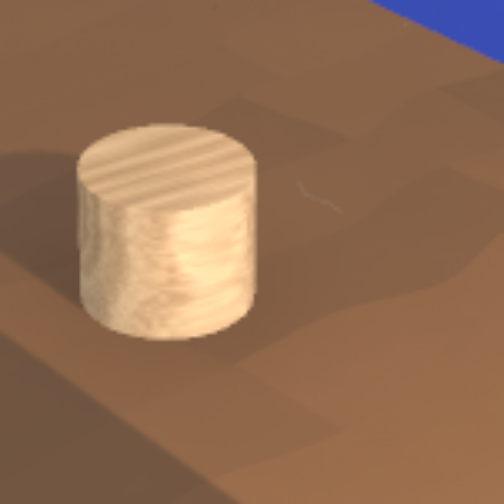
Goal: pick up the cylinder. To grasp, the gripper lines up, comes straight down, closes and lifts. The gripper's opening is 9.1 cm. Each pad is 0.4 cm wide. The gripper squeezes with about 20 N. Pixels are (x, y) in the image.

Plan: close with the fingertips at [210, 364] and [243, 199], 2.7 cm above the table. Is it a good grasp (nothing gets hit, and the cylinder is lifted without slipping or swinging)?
No
